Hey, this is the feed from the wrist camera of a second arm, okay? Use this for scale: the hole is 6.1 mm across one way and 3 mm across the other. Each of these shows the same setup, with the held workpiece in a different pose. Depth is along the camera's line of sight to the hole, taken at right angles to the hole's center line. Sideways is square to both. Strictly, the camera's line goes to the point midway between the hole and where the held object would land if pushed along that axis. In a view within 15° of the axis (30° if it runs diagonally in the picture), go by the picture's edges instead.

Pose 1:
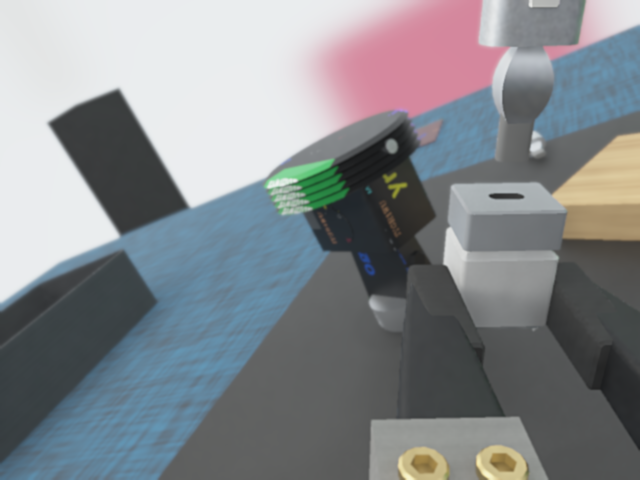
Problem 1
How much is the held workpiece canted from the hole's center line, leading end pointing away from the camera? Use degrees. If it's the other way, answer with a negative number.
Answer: 0
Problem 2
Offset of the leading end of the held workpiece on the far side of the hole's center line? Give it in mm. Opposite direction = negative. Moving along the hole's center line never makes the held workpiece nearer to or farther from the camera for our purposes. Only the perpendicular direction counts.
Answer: 0
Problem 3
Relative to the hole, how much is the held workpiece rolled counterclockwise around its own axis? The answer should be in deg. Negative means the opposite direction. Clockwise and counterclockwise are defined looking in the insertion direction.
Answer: 0
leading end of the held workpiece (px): [511, 159]
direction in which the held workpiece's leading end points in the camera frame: [0.01, 0.90, 0.44]

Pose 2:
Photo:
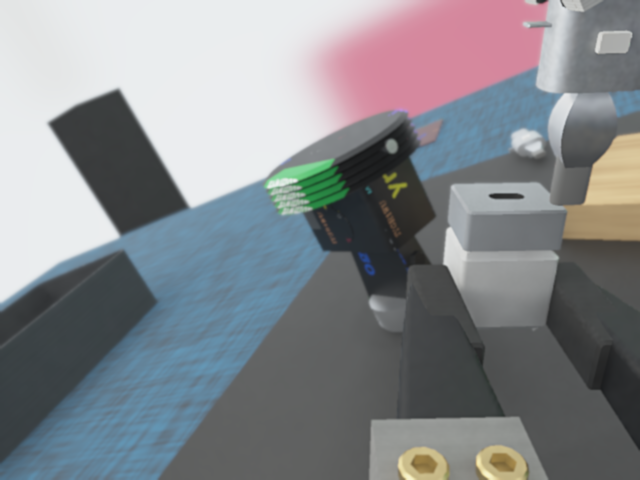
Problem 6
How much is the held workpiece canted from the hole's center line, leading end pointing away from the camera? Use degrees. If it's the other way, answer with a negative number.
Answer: 4
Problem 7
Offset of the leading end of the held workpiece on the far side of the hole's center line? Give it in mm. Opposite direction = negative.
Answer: -4
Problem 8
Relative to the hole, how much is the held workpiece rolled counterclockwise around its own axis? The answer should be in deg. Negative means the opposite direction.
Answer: 0
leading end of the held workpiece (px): [566, 202]
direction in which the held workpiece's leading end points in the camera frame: [0.04, 0.87, 0.50]

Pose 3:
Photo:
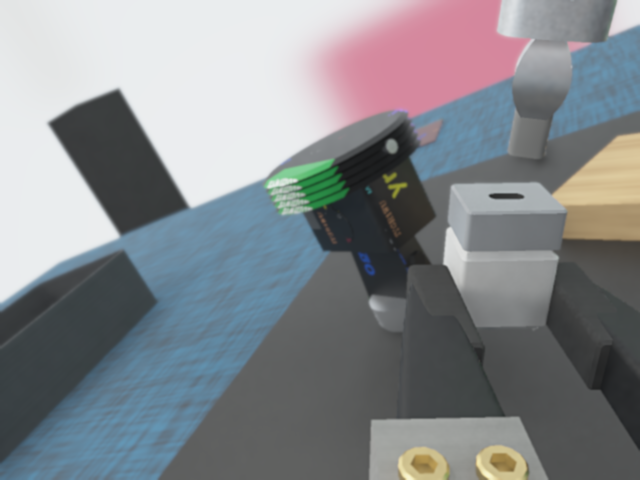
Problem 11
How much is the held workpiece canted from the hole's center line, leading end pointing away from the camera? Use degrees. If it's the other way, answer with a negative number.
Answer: 6
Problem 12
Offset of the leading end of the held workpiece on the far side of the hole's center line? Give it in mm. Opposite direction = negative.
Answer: -3
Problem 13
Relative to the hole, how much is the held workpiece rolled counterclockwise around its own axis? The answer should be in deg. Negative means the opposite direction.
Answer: -20
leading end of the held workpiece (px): [525, 154]
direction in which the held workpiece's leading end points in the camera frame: [0.00, 0.84, 0.54]

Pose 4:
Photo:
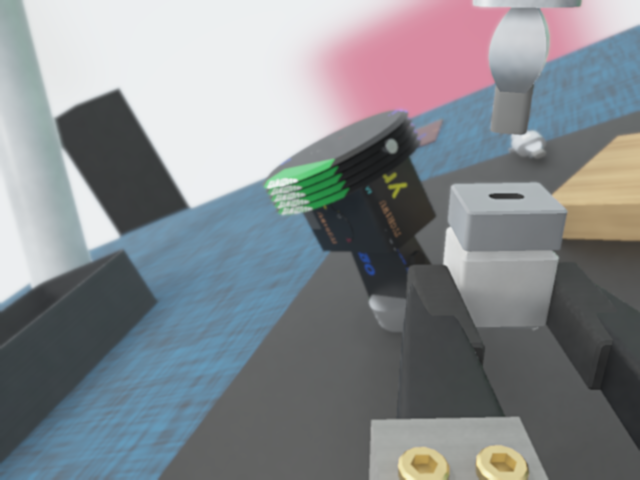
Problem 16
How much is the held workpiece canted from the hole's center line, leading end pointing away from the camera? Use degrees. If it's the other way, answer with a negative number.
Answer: 0
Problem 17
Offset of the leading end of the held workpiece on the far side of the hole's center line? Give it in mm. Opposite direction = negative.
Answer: -4
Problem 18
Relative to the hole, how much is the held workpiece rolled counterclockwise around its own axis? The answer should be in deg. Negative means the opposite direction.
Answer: -27
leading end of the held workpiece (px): [508, 132]
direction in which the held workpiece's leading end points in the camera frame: [0.01, 0.90, 0.44]

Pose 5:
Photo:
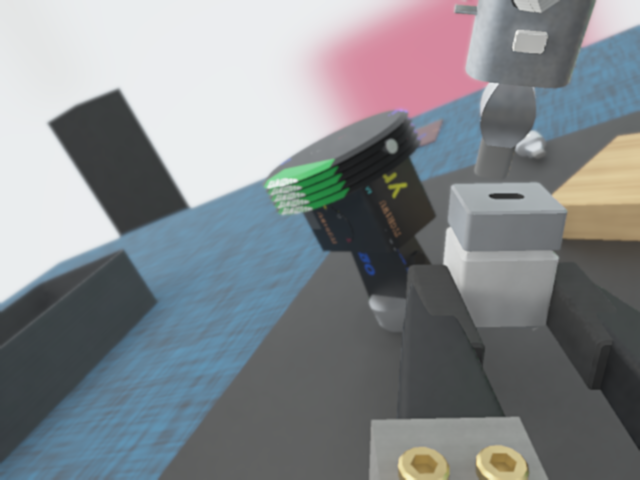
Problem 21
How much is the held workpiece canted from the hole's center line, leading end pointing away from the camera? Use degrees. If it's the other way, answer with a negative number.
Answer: 17
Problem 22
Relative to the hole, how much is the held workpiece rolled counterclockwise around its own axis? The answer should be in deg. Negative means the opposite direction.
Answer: -13
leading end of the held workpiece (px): [490, 173]
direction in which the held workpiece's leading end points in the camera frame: [0.01, 0.72, 0.70]

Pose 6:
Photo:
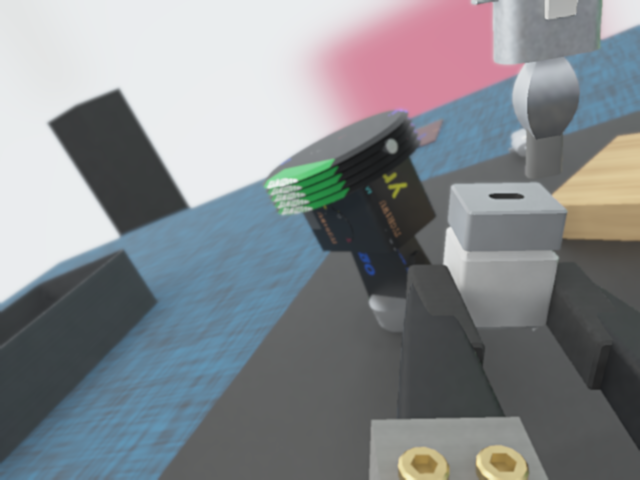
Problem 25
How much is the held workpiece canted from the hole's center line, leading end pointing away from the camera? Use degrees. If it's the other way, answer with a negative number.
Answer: 3
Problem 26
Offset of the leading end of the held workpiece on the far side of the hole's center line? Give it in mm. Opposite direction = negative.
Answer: -4
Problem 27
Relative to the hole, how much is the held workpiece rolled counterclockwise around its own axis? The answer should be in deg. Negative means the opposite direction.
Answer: 4
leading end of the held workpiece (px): [543, 174]
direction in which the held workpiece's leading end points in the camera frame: [0.15, 0.89, 0.43]

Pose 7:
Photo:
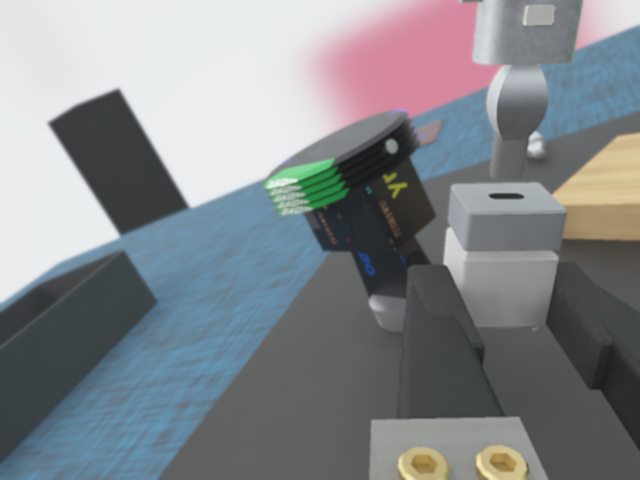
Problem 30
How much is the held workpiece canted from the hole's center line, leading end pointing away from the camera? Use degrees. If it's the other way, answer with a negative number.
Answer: 0
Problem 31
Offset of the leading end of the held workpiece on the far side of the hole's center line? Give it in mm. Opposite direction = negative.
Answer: -2
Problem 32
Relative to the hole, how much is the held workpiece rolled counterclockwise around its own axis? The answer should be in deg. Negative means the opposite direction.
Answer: 0
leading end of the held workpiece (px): [506, 176]
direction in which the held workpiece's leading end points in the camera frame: [0.02, 0.90, 0.43]
